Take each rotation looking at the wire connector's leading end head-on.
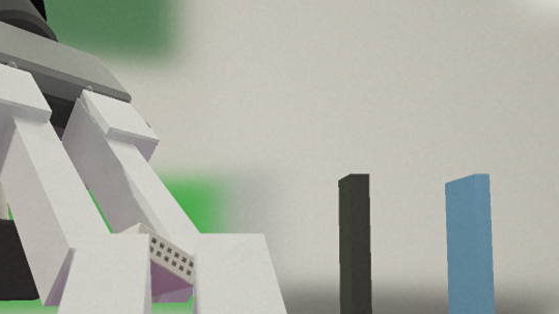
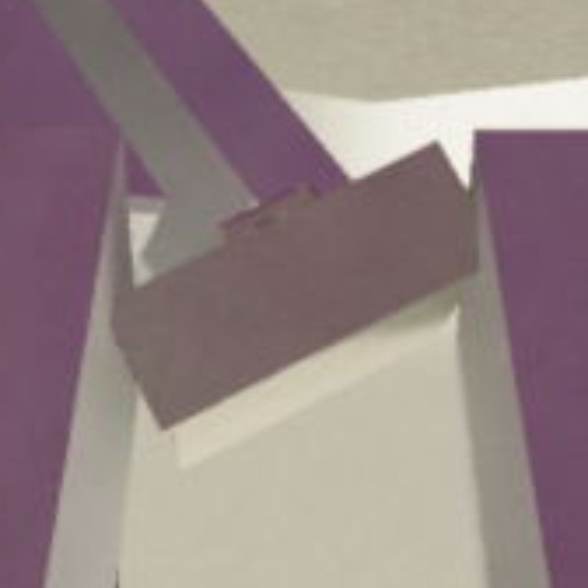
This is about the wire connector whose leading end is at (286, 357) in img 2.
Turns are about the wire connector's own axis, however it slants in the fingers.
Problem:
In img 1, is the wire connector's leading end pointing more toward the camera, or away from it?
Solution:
toward
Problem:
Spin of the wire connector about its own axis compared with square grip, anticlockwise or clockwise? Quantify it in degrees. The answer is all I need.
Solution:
clockwise, 28°
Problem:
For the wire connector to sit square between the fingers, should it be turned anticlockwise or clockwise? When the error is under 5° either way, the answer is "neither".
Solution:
anticlockwise
